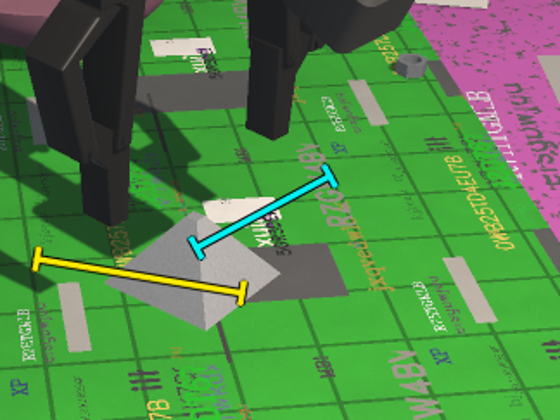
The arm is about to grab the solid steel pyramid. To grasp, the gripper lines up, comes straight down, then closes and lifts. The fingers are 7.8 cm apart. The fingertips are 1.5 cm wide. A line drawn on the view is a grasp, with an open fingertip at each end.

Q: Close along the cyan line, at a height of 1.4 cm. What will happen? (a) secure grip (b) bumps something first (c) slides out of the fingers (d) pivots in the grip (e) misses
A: b
